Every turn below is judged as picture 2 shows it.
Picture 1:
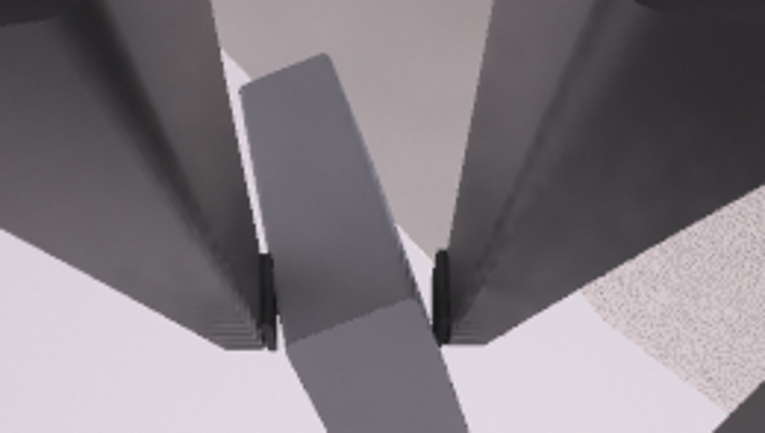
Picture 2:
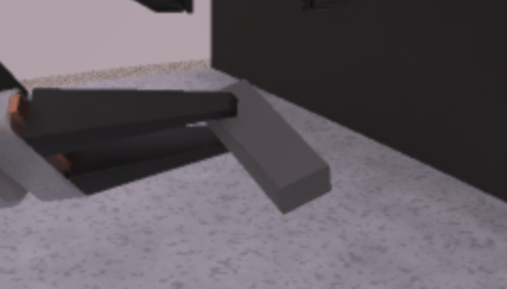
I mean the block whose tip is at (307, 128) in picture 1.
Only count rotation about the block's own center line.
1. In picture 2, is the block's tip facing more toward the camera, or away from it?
toward
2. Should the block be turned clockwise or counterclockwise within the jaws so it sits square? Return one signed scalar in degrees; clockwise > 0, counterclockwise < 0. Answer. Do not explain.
-19
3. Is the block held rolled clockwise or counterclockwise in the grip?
clockwise
